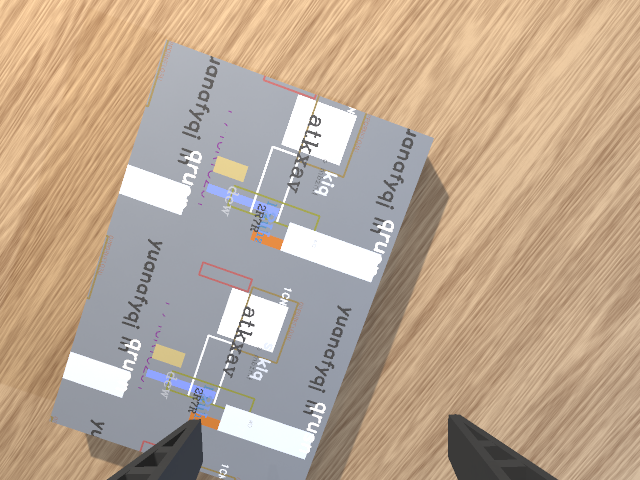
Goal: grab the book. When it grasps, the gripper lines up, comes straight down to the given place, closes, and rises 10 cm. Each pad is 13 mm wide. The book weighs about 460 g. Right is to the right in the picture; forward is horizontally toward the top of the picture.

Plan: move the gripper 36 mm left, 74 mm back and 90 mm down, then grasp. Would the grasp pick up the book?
No.

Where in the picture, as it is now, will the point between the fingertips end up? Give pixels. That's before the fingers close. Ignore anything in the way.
(257, 463)

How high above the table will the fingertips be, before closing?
9 mm

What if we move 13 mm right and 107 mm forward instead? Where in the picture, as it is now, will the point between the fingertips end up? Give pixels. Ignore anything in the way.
(373, 58)

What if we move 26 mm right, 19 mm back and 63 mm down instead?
(378, 392)

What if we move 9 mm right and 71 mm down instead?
(341, 347)
